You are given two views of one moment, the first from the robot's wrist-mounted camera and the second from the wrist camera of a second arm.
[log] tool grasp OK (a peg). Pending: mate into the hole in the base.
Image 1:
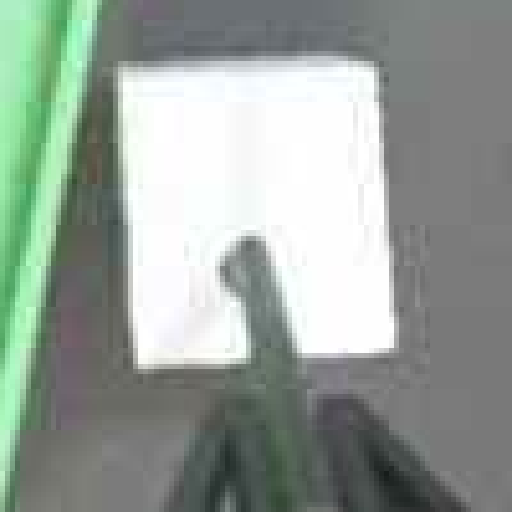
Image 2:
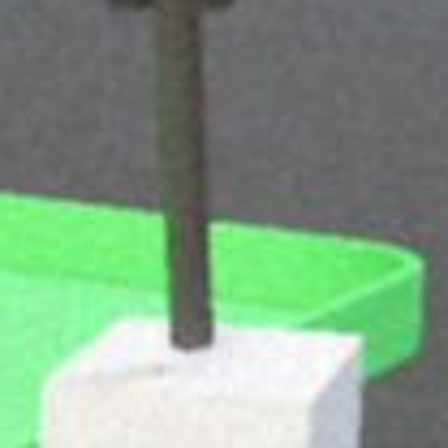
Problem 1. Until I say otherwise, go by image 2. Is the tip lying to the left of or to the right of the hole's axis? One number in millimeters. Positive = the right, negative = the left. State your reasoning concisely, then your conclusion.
Tip at [192, 343], hole at [180, 369]
Gap along the axis ≈ 2.6 mm
Pushed straight in, it lands at [191, 365]
Its miss has a component of 10.5 px to the right
Scale that way ≈ 8.59 px/mm
Offset = 10.5 / 8.59 = 1.2 mm
Answer: +1.2
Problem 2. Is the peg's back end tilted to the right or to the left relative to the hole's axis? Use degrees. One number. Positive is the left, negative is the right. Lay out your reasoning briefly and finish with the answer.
Tip at [192, 343]
30 mm back along its center line: [180, 92]
If it were straight, that would be at [205, 84]
The difference has a component of 24.5 px to the left
At about 8.55 px/mm, that's 24.5 / 8.55 = 2.9 mm
Its back end leans asin(2.9 / 30) = 6° that way, so its tip points to the right
Answer: +6
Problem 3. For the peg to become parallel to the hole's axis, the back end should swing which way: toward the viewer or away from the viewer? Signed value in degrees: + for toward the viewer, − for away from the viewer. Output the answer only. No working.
-8
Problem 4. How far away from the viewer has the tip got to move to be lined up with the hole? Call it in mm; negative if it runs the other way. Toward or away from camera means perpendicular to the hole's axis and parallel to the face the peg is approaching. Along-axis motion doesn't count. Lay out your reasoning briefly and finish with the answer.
Image 2: tip at [192, 343], hole at [180, 369]
Image 1: tip at [251, 255], hole at [244, 271]
Let g be the gap along the axis, d the offset away from image 2's camera, and s the offset to the right in image 2
s ≈ 1.2 mm
In image 2 it looks 3.0 mm out along the axis: 0.97 g + 0.24 d = 3.0
In image 1 it looks -0.9 mm out along the axis: 0.22 g - 0.93 d + 0.28 s = -0.9
Solving: g = 2.6 mm, d = 1.9 mm
Answer: -1.9
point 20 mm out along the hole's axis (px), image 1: [267, 306]
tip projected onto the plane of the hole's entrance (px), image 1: [248, 251]
